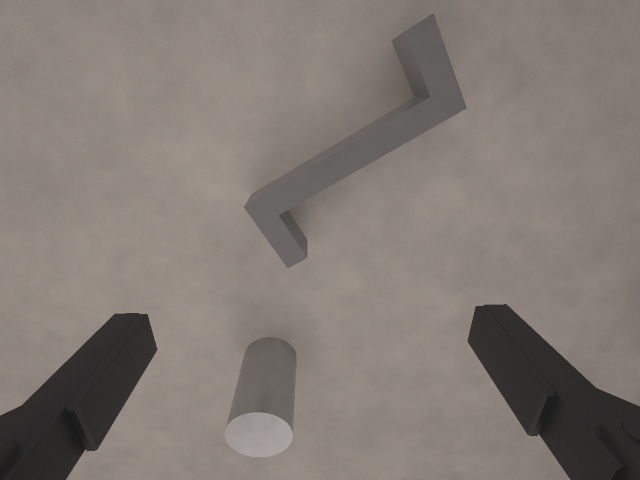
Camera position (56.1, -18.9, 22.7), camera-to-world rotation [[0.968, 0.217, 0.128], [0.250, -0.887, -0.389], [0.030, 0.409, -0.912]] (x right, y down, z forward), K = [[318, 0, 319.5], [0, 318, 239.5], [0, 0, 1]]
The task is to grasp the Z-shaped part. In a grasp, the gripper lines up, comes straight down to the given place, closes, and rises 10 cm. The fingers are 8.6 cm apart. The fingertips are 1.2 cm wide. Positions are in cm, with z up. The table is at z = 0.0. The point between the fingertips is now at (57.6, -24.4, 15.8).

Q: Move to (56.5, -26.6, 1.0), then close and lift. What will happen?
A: It's held firmly, and lifts cleanly.

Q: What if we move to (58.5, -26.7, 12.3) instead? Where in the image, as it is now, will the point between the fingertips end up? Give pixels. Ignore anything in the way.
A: (320, 318)

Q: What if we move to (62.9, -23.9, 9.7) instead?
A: (426, 252)

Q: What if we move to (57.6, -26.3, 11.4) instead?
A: (301, 294)

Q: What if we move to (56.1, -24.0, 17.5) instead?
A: (253, 350)

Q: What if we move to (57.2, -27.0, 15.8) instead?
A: (279, 392)

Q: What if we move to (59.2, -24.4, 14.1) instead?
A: (359, 300)

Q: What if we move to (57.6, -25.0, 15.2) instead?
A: (308, 328)
